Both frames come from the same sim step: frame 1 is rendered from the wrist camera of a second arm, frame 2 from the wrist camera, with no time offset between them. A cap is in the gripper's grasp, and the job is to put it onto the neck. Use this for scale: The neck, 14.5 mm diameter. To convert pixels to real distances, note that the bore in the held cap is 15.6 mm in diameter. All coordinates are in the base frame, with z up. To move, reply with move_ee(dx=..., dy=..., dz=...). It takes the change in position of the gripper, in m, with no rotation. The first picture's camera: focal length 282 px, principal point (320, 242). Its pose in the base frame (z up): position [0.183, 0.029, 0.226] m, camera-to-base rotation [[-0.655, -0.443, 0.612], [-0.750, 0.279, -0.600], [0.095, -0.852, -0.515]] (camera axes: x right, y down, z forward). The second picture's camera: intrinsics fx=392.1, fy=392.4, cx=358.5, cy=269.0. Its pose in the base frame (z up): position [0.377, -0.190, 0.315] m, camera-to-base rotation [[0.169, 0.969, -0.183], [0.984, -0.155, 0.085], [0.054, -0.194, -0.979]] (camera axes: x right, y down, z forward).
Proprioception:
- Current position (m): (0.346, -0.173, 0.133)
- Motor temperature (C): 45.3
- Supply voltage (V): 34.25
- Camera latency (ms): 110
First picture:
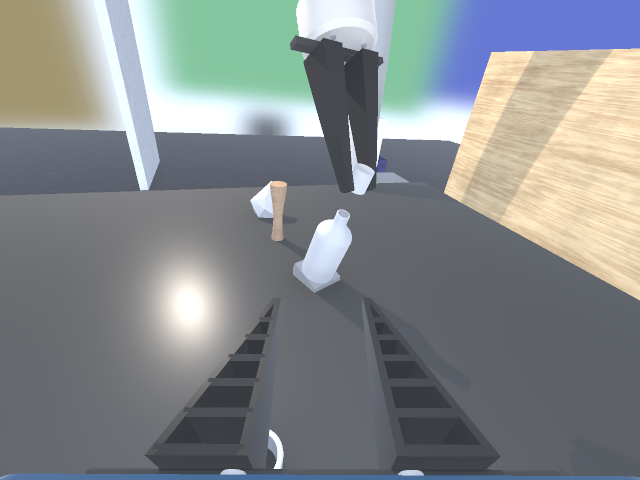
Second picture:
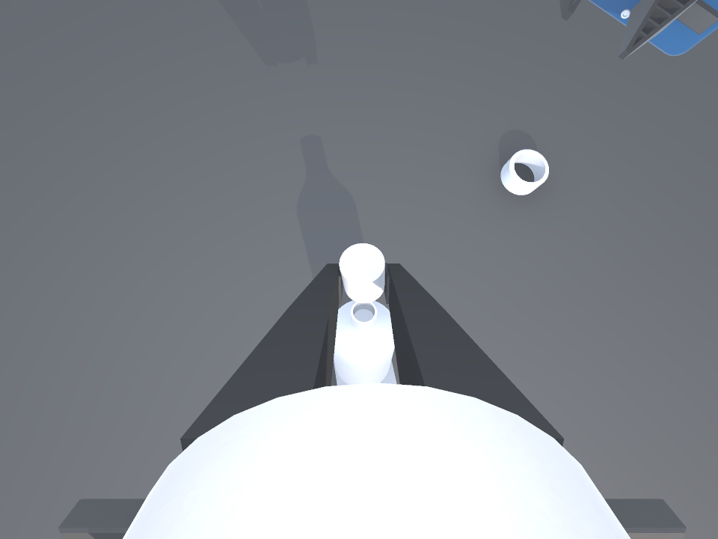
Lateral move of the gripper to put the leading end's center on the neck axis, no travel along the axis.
move_ee(dx=0.000, dy=0.000, dz=0.000)
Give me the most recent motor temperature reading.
45.3 C
